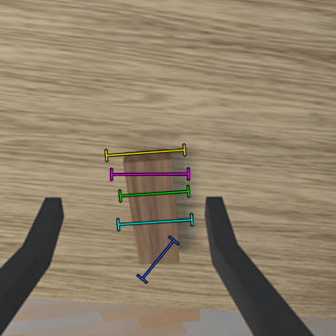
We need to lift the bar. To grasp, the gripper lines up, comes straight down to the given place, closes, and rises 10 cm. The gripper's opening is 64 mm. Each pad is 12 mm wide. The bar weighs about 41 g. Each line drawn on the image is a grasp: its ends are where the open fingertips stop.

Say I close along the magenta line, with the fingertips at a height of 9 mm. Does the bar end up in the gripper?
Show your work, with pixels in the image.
Open fingertips: [111, 174] and [188, 173]
Way in: clear.
The fingers overlap it by 5 mm from their tips.
Width at the pads: 39 mm
Once gripped, the pads press on it about 5° from head-on.
Weight: about 41 g
Center of mass: [153, 210], 43 mm horizontally from the middle of where it's gripped
The pads can hold that.
Answer: Yes
